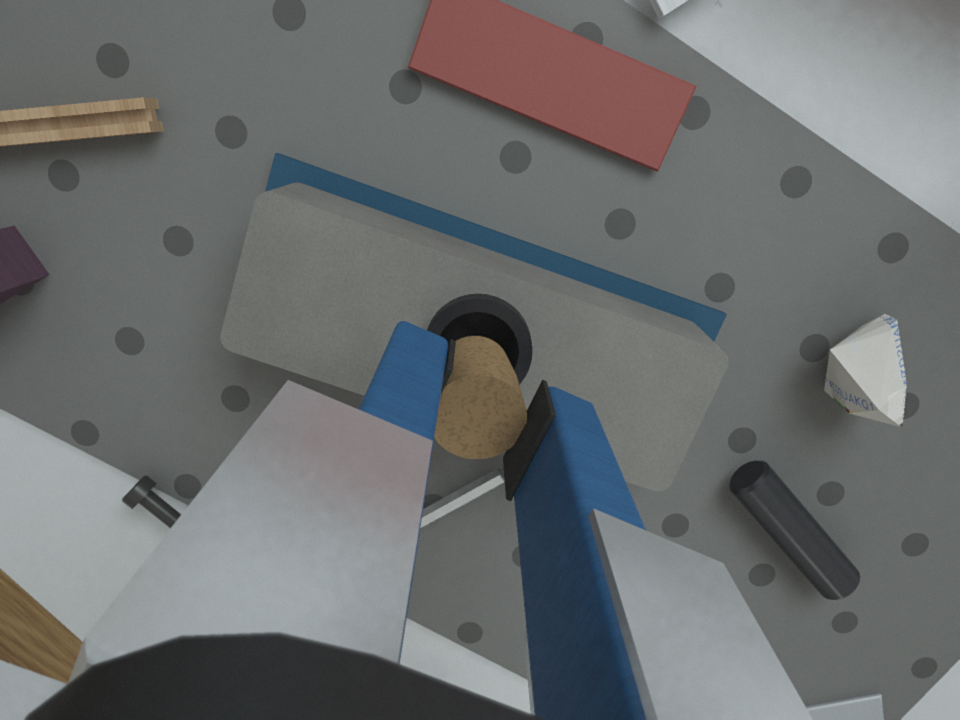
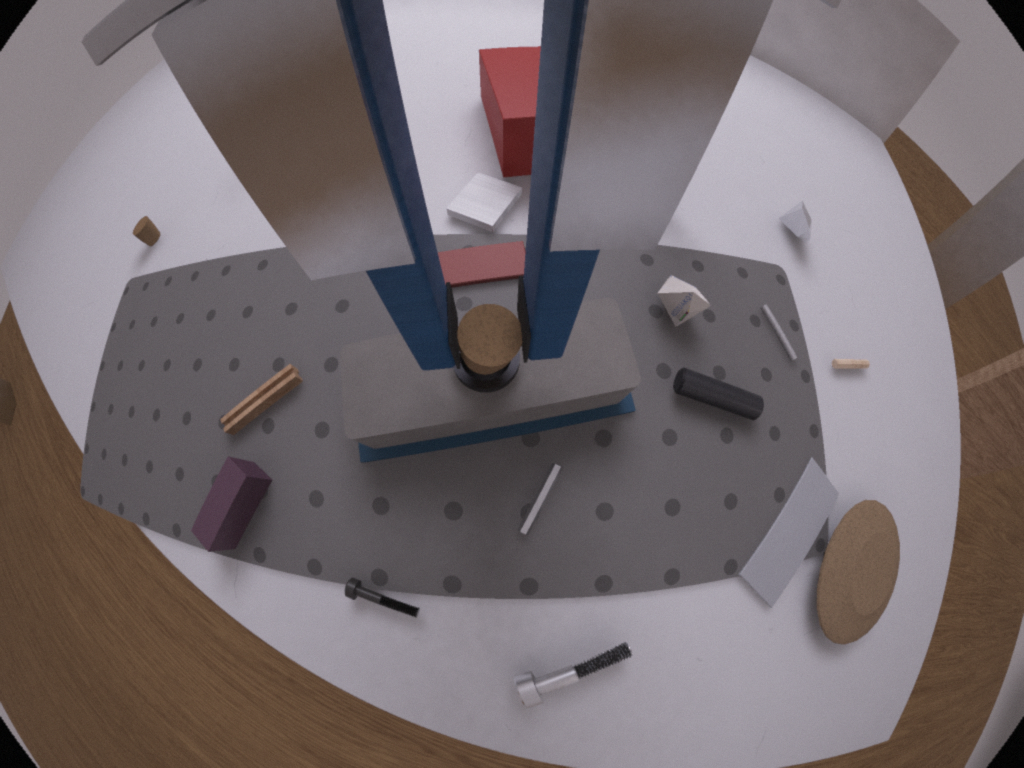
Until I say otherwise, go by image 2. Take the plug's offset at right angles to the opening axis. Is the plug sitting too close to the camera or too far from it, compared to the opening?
Too close

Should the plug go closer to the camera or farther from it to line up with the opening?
Farther

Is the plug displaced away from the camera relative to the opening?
No

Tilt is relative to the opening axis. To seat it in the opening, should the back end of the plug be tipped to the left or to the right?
left

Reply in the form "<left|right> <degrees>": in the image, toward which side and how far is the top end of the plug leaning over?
right 6

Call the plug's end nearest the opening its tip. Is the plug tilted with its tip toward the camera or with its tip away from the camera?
It's tilted 8° with its tip away from the camera.

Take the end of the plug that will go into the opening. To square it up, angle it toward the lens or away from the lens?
Toward the lens

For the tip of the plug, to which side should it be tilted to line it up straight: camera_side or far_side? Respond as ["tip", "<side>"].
["tip", "camera_side"]
